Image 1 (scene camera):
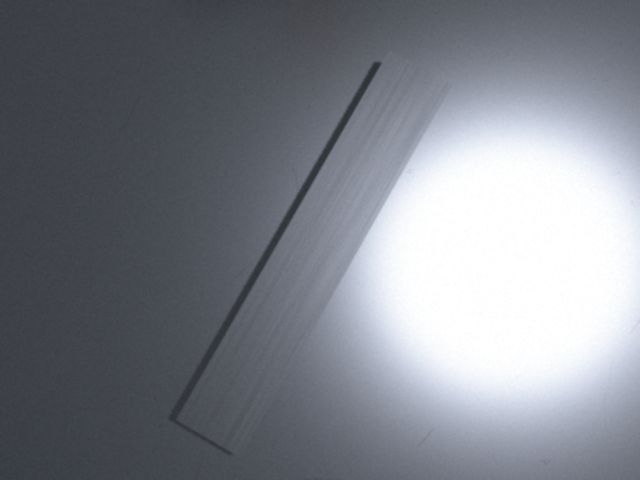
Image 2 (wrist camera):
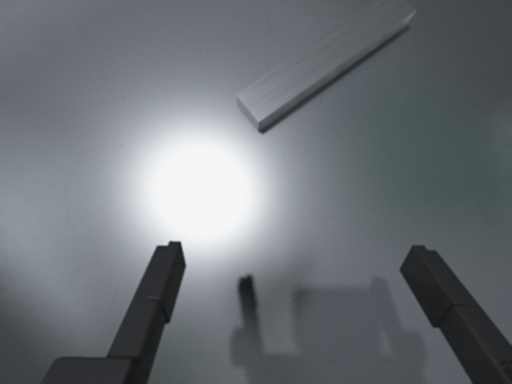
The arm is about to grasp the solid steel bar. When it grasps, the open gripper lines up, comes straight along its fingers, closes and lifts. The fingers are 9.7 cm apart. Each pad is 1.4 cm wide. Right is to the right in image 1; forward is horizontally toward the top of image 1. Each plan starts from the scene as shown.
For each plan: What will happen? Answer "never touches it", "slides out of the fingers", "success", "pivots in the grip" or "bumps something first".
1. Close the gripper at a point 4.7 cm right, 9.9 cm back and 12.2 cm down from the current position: bumps something first
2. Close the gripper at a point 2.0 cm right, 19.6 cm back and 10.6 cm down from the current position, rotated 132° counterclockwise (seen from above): success
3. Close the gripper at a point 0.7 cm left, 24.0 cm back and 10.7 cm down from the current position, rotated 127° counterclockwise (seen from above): pivots in the grip
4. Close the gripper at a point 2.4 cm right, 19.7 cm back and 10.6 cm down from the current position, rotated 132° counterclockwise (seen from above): success
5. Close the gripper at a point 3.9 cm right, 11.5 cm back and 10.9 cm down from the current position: slides out of the fingers
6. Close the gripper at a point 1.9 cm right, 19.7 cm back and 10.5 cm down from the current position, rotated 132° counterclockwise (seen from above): success
